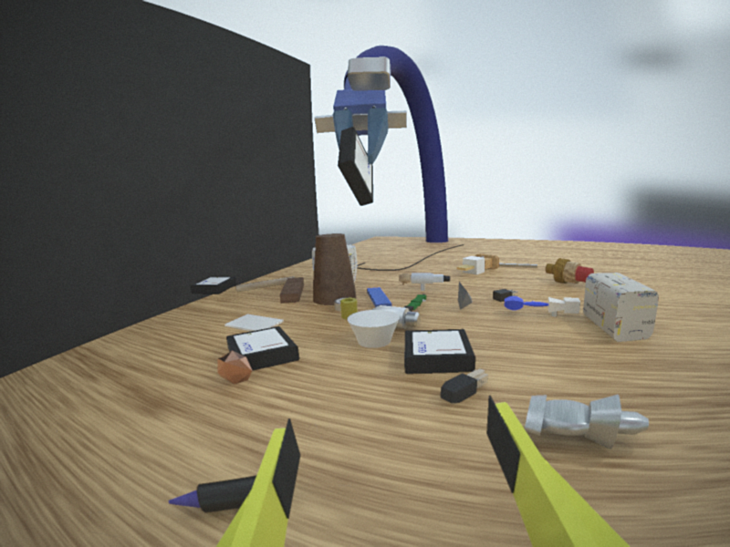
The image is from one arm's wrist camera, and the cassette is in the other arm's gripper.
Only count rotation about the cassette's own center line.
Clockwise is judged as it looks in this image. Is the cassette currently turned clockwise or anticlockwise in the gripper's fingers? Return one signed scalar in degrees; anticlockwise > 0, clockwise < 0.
17
